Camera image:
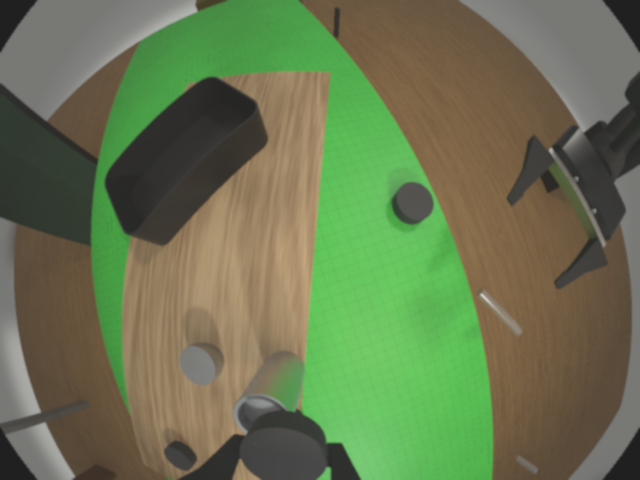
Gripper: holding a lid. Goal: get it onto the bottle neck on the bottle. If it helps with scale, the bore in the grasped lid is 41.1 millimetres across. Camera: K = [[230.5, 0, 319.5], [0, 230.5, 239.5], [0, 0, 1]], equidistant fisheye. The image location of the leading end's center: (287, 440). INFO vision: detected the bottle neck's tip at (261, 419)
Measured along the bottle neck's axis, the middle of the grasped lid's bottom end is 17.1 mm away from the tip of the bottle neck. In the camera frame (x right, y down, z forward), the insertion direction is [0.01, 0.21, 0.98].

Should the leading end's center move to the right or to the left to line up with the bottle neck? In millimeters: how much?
19.0 mm left
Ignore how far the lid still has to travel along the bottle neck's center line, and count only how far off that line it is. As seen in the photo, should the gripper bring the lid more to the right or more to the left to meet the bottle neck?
It should bring it more to the left.
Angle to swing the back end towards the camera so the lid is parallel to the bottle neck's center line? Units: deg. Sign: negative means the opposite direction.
-2
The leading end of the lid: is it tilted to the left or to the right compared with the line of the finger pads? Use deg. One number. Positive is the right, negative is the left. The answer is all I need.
-1
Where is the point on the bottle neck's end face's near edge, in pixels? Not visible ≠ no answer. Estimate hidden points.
(268, 397)
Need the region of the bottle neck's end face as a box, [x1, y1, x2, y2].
[233, 395, 290, 440]
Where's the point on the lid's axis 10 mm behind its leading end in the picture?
(284, 450)
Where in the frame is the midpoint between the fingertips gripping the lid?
(286, 442)
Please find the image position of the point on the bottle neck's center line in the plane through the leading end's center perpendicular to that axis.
(254, 433)
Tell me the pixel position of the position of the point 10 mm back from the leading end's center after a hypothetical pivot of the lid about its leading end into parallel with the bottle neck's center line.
(284, 450)
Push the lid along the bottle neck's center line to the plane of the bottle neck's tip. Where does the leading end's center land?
(290, 425)
